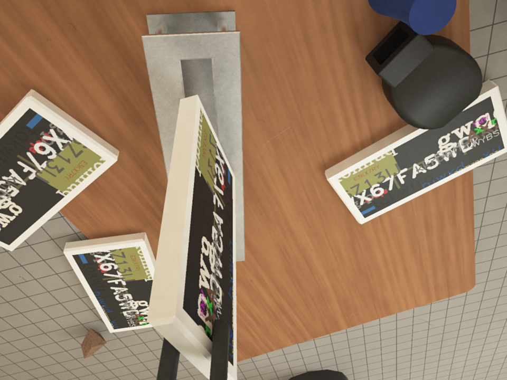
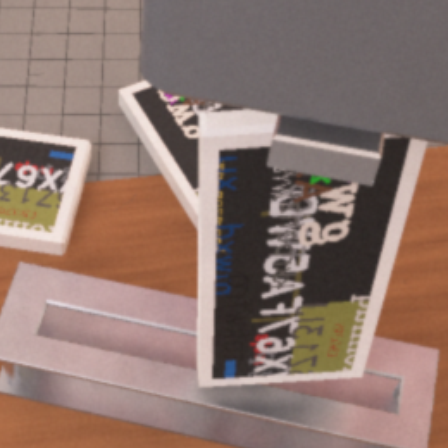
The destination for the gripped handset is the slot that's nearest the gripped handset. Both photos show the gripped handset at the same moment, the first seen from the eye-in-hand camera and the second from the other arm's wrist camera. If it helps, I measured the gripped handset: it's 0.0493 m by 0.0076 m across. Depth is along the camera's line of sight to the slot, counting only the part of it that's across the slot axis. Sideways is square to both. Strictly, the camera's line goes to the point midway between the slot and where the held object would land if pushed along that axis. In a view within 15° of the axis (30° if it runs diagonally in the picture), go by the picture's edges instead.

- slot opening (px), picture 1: (201, 118)
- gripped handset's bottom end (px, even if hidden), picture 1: (210, 139)
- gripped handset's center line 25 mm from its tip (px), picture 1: (208, 178)
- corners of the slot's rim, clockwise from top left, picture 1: (180, 60), (211, 59), (219, 166), (193, 168)
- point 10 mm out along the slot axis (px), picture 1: (202, 131)
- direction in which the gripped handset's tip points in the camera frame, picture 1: [-0.04, -0.72, 0.69]
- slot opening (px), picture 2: (311, 375)
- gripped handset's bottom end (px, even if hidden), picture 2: (278, 374)
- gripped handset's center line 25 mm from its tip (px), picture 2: (285, 324)
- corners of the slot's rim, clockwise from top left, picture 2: (230, 340), (402, 377), (397, 412), (222, 374)
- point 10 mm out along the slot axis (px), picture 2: (317, 359)
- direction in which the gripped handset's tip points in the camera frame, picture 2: [0.07, 0.53, 0.84]
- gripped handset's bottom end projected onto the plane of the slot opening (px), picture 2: (277, 376)
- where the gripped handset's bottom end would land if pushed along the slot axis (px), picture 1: (210, 137)
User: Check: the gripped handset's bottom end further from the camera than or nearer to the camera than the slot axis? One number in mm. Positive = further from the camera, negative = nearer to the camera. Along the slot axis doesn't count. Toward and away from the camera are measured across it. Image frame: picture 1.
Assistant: +10.1
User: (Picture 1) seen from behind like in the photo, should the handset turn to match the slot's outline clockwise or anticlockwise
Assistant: clockwise
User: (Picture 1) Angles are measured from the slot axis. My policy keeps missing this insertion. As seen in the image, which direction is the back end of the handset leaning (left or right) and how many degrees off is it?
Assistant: Left, 4 degrees
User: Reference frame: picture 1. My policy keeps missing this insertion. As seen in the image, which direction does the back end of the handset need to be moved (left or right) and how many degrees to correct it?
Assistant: Right, 4 degrees
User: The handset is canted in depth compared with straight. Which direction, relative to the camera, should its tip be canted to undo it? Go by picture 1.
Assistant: Away from the camera
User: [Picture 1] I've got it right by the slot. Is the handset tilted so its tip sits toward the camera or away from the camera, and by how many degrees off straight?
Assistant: Tip toward the camera, 5°
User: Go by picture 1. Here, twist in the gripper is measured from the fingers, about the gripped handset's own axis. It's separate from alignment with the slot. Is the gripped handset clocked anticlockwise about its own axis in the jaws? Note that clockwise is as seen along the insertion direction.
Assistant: yes
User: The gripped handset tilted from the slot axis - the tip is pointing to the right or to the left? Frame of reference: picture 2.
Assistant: right
